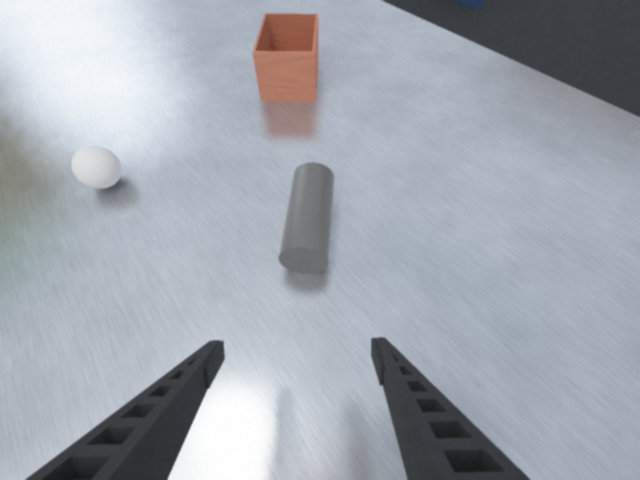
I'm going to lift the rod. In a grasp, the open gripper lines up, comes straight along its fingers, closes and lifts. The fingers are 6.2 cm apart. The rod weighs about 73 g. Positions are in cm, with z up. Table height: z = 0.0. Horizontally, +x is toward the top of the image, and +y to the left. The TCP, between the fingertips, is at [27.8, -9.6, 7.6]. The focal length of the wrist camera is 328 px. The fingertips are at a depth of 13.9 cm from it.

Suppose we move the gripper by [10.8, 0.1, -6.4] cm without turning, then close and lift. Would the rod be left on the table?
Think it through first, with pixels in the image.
Open fingertips: [267, 232] and [347, 231]
Their height above the table: 1.2 cm
Way in: clear.
The fingers overlap it by 3.8 cm from their tips.
Width at the pads: 3.6 cm
Once gripped, the pads press on it about 5° from head-on.
Weight: about 73 g
Center of mass: [309, 215]
The pads can hold that.
Answer: No.
